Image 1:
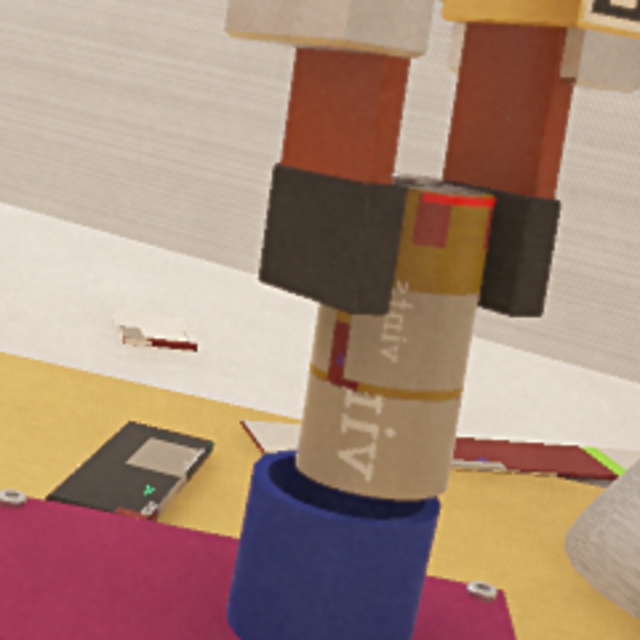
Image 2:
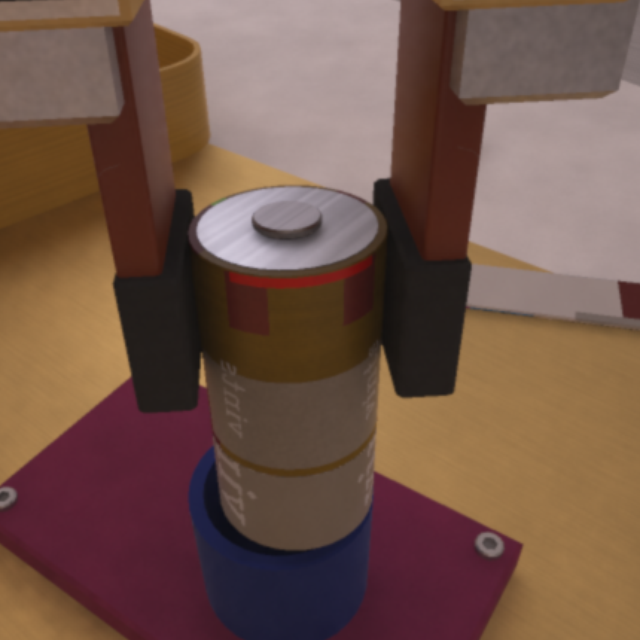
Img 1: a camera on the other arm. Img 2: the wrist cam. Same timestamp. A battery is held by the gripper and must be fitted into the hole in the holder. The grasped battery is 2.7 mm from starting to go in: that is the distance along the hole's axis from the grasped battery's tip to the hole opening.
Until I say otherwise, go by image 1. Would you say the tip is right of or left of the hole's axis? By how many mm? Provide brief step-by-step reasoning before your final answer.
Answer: Tip at [370, 475], hole at [346, 485]
Gap along the axis ≈ 2.7 mm
Pushed straight in, it lands at [367, 490]
Its miss has a component of 21.9 px right
Scale that way ≈ 5.9 px/mm
Offset = 21.9 / 5.9 = 3.7 mm
So: 3.7 mm right
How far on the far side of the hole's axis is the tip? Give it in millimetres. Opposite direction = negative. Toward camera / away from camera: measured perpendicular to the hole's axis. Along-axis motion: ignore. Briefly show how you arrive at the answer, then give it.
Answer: Image 1: tip at [370, 475], hole at [346, 485]
Image 2: tip at [296, 489], hole at [280, 487]
Let g be the gap along the axis, d the offset away from image 1's camera, and s the offset to the right in image 1
s ≈ 3.7 mm
In image 1 it looks 2.5 mm out along the axis: 0.94 g + 0.35 d = 2.5
In image 2 it looks 2.6 mm across the axis (right is positive): 0.67 d + 0.74 s = 2.6
Solving: g = 2.7 mm, d = -0.2 mm
So: -0.2
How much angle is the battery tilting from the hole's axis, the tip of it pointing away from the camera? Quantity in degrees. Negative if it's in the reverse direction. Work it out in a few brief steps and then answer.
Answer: If it were straight, the battery would be seen about 70° from end-on
It's seen about 74° from end-on
Its back end leans 74 - 70 = 4° farther from the camera, so its tip points closer to the camera
So: -4
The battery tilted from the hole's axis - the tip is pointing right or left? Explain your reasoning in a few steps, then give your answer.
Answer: Tip at [370, 475]
50 mm back along its center line: [415, 183]
If it were straight, that would be at [430, 188]
The difference has a component of 15.8 px left
At about 6.19 px/mm, that's 15.8 / 6.19 = 2.6 mm
Its back end leans asin(2.6 / 50) = 3° that way, so its tip points right
So: right
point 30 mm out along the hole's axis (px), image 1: [380, 317]
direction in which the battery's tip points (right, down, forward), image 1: [-0.13, 0.98, 0.15]
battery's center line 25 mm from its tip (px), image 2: [292, 374]
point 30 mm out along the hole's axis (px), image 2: [272, 362]
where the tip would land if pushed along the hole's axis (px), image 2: [296, 498]
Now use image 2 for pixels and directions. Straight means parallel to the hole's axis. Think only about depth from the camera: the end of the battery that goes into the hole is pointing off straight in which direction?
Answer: Toward the camera
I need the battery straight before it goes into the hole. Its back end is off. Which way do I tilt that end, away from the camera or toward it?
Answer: Toward the camera.
